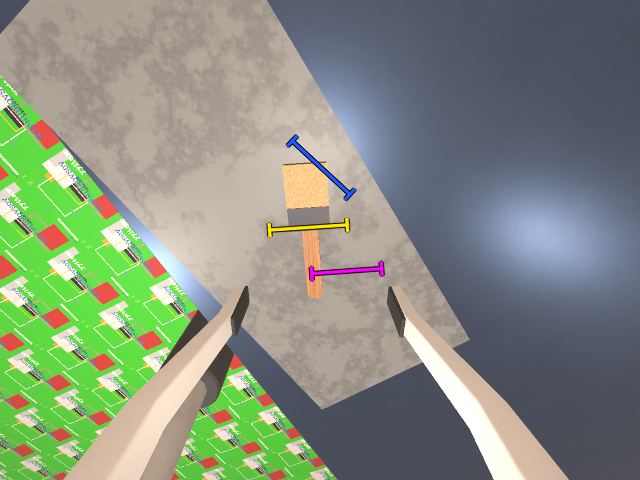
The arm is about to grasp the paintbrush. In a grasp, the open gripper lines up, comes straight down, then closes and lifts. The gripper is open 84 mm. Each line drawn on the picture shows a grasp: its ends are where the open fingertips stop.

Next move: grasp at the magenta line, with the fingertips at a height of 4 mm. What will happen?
A finger hits the paintbrush on the way in.
